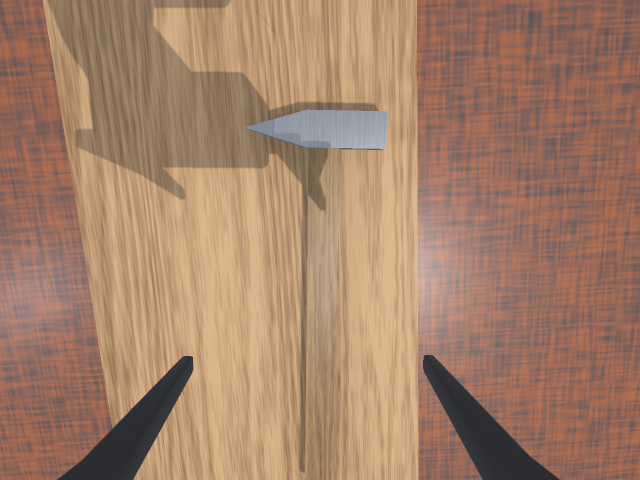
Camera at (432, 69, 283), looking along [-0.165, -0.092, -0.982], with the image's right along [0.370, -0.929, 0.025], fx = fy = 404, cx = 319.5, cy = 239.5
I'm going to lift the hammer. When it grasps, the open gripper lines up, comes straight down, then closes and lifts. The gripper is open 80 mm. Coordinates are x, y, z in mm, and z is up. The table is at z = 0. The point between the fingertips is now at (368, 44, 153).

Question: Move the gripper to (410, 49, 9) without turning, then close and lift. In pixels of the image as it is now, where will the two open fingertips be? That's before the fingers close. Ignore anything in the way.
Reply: (267, 203) and (385, 204)

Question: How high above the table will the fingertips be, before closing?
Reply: 9 mm

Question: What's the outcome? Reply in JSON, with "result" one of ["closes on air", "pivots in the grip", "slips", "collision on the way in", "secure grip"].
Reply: {"result": "secure grip"}
